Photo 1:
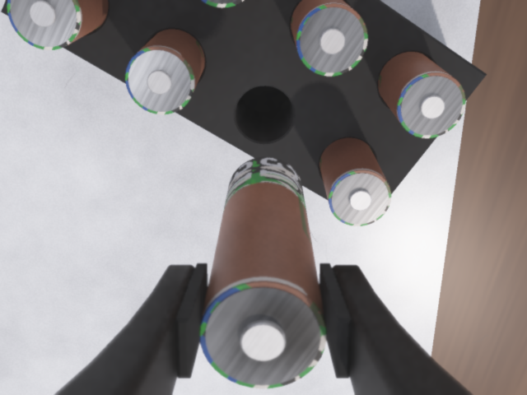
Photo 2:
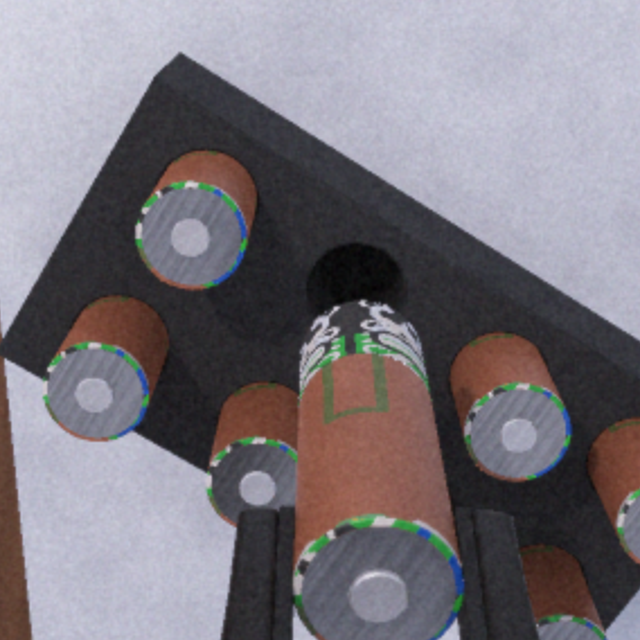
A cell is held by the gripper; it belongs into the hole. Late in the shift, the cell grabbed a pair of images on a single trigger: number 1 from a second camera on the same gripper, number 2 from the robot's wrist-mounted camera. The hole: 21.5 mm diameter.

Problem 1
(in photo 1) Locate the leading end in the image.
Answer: [265, 192]
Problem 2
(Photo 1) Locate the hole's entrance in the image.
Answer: [264, 115]
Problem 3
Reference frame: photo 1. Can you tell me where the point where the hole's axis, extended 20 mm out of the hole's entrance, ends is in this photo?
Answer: [264, 132]
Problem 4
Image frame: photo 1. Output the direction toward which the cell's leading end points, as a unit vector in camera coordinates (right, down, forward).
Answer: [0.01, -0.35, 0.94]
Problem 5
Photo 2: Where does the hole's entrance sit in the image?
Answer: [355, 292]
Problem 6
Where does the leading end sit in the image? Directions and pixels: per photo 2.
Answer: [361, 356]
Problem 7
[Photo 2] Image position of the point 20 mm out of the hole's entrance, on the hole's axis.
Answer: [357, 321]
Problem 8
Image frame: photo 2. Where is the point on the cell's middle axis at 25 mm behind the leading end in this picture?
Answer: [366, 423]
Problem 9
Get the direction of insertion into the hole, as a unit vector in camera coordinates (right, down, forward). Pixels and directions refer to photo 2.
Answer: [0.02, -0.32, 0.95]
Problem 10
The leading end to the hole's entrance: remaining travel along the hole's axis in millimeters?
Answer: 56.2 mm
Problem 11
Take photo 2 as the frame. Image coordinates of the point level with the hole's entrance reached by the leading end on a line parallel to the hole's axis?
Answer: [355, 268]
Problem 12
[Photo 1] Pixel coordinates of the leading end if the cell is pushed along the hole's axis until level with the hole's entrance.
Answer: [264, 128]
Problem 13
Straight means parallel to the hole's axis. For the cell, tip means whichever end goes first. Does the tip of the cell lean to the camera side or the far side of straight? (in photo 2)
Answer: It leans to the camera side, by 5°.
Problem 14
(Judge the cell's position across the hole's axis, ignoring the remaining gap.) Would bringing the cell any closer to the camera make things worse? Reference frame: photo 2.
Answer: Yes
